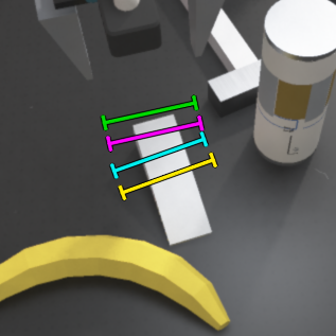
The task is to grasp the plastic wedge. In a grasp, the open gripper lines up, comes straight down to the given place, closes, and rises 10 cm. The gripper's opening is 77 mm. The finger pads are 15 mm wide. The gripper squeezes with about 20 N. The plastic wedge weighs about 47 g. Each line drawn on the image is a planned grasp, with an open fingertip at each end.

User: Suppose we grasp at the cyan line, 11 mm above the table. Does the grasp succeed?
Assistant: Yes.
